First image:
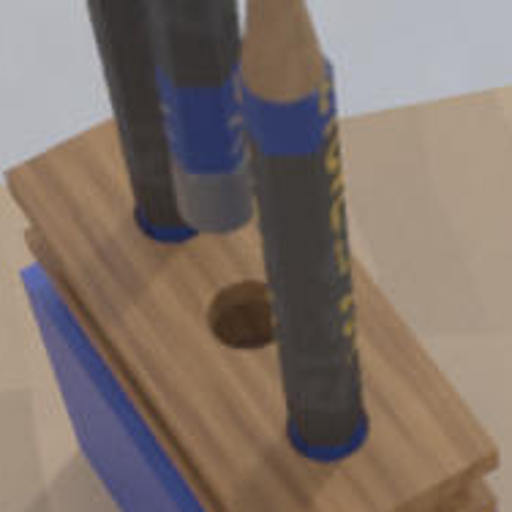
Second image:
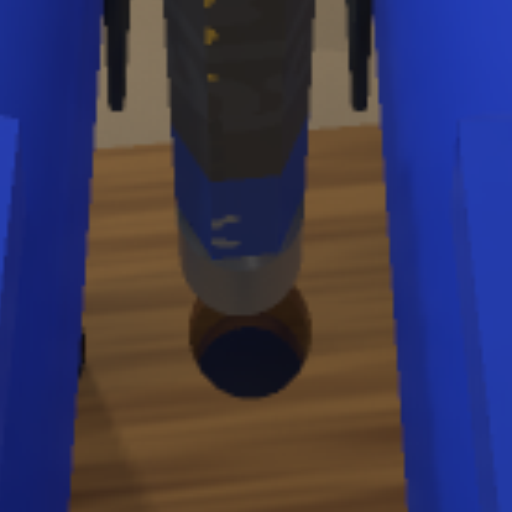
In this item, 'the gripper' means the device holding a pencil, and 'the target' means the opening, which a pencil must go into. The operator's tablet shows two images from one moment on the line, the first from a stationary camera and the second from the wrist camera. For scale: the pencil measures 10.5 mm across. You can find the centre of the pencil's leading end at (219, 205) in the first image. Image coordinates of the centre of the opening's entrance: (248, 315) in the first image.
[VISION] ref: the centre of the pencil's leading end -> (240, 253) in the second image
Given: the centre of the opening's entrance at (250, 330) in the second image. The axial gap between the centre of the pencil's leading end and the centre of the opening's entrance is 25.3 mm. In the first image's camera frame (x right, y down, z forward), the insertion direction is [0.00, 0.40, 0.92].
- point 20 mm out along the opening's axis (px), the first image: (233, 232)
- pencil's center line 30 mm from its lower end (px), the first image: (197, 49)
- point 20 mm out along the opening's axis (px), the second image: (251, 260)
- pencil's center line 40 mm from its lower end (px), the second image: (239, 51)
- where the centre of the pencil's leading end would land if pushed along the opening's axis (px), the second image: (240, 342)
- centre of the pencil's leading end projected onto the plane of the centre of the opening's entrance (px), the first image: (238, 313)
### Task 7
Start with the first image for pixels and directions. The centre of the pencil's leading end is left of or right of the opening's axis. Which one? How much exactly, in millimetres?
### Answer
left, 1 mm
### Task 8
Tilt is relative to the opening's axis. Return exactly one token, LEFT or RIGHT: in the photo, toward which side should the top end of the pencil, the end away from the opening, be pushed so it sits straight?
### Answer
LEFT
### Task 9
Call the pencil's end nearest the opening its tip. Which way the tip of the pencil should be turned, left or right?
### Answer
It should be turned to the right.
